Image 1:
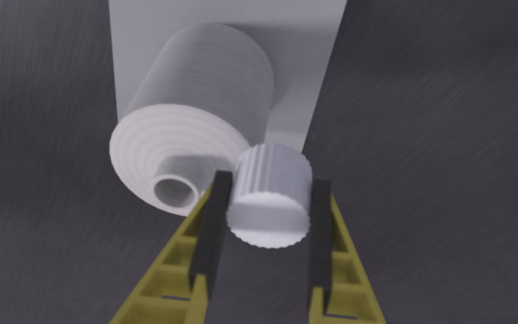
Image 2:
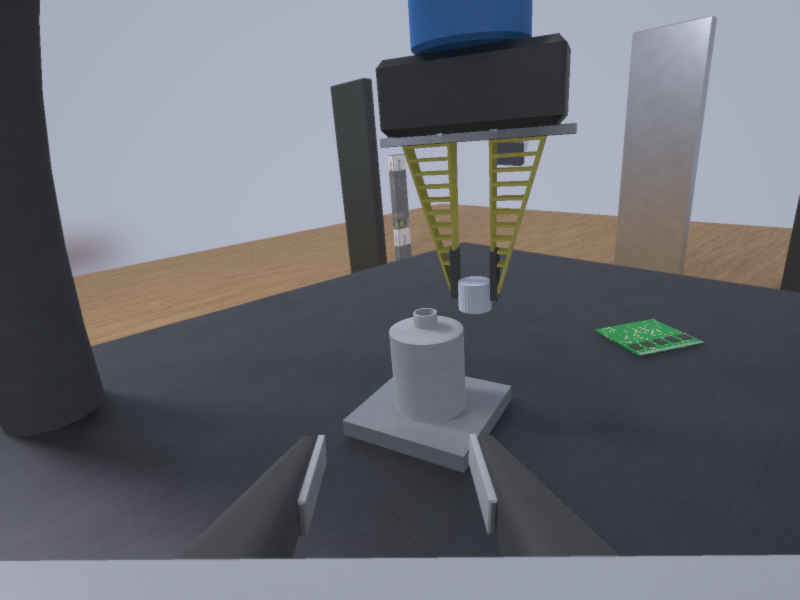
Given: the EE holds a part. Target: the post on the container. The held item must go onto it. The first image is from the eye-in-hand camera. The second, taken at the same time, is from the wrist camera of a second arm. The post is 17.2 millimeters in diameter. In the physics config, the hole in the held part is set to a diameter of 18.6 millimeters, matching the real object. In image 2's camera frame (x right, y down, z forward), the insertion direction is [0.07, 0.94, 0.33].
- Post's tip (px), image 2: (425, 311)
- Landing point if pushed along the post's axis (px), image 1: (274, 171)
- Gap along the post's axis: 0.1 mm
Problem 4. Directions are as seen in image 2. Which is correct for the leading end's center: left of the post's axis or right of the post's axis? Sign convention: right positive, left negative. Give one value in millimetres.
35.9
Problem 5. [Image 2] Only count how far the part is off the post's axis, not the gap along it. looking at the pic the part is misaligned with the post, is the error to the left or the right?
to the right
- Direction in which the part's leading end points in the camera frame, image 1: [0.11, -0.66, 0.74]
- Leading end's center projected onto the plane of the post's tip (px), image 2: (475, 308)
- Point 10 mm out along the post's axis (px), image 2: (424, 298)
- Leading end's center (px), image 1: (274, 171)
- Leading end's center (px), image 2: (475, 308)
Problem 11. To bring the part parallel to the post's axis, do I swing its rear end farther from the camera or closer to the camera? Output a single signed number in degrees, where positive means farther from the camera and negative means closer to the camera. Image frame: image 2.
0
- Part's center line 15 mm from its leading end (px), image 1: (269, 207)
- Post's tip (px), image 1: (174, 193)
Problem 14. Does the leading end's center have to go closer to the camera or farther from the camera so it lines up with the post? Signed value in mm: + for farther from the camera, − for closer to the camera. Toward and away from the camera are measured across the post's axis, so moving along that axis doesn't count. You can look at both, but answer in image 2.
-3.6
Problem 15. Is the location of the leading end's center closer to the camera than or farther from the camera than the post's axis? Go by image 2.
Farther
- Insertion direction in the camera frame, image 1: [0.11, -0.66, 0.74]
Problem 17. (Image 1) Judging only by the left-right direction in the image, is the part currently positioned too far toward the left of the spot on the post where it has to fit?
No
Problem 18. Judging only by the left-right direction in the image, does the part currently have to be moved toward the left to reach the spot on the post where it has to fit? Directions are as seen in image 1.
Yes
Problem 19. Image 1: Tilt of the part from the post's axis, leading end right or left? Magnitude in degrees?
0°
